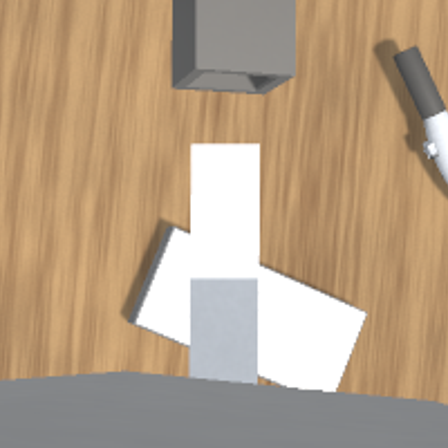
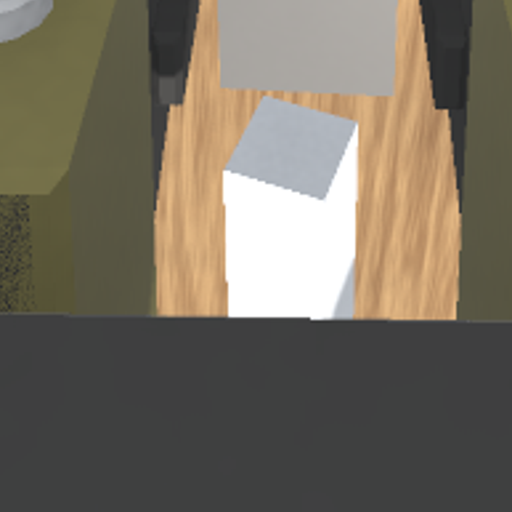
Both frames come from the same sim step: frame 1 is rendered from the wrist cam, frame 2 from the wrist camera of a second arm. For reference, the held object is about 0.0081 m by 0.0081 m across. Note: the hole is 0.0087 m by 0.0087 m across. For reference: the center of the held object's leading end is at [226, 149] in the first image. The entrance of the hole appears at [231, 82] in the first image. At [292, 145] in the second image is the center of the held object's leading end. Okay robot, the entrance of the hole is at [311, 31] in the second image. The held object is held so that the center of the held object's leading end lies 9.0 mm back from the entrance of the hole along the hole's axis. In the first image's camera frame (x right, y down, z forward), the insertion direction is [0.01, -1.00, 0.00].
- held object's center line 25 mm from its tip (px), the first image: [224, 354]
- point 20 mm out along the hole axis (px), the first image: [230, 241]
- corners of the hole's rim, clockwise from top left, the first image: [189, 86], [206, 72], [275, 77], [254, 91]
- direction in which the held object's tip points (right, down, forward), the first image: [0.01, -1.00, 0.00]
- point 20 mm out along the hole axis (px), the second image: [311, 221]
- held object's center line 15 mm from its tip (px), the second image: [293, 282]
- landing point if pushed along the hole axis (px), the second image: [292, 55]
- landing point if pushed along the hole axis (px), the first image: [227, 77]
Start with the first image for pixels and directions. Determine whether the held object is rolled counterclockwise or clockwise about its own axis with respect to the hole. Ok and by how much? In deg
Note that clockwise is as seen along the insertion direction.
counterclockwise, 17°
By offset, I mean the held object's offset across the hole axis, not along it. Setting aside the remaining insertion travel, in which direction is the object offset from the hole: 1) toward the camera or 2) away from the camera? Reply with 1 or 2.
1
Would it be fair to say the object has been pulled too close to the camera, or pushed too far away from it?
pulled
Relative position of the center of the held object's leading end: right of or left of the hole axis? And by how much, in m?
left, 0.001 m
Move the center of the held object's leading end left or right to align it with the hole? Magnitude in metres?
right, 0.001 m
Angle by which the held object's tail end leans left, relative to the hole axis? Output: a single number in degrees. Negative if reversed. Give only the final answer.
0
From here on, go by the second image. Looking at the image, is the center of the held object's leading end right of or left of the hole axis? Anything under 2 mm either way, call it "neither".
neither
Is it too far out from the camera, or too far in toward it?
Too far in toward the camera, 3 mm.
